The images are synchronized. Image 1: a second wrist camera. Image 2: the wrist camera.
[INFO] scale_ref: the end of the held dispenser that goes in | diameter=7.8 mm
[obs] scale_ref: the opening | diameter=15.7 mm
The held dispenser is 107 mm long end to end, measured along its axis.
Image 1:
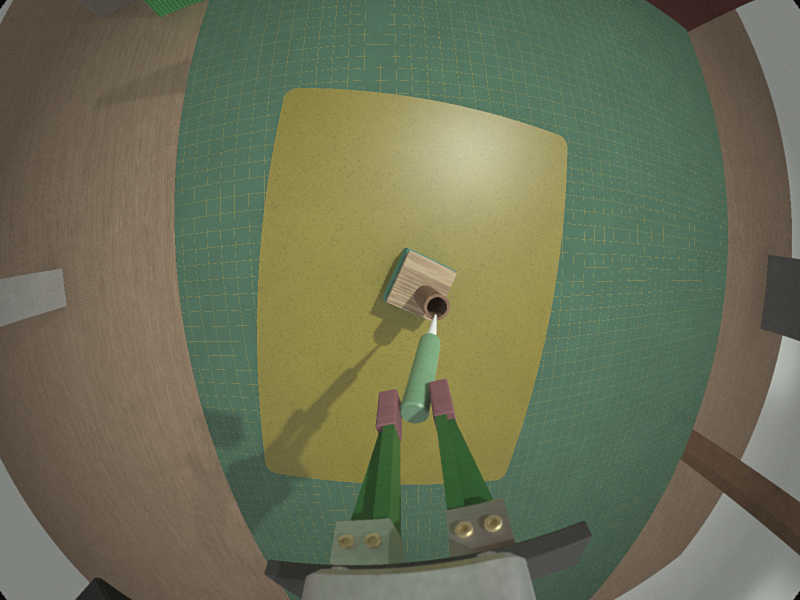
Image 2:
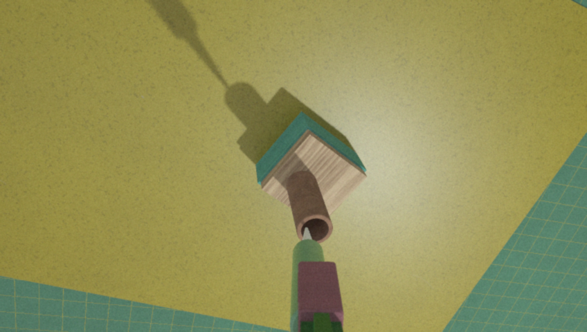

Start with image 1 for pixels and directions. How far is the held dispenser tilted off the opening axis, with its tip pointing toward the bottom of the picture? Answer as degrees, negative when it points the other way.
-12

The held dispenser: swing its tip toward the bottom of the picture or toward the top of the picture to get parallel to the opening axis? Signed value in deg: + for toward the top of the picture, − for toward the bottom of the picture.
-12

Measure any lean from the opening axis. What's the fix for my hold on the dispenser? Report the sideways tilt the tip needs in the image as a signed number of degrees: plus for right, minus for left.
-17°

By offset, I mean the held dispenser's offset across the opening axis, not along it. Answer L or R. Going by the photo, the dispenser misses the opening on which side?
L

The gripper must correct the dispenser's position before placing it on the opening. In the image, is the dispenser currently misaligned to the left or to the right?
To the left

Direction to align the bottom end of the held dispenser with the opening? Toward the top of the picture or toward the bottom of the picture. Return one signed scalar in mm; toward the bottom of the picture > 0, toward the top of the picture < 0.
-6

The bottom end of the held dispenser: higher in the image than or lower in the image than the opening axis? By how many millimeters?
Lower, 6 mm
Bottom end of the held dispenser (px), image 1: (435, 315)
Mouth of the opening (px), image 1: (437, 307)
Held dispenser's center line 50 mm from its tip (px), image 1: (428, 350)
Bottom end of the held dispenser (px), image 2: (306, 228)
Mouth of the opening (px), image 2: (314, 230)
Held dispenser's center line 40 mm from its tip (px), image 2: (308, 253)
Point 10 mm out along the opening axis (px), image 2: (318, 241)
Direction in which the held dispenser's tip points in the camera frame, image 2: [0.01, -0.14, 0.99]
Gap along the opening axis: 2 mm
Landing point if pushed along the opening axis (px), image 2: (305, 226)
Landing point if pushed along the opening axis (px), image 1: (434, 314)

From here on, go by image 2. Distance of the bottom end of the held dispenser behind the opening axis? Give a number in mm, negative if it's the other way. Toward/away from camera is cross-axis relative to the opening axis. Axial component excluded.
-4

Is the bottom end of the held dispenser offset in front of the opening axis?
Yes

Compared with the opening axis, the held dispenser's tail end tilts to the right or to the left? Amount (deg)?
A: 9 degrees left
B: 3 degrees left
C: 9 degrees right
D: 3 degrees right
B
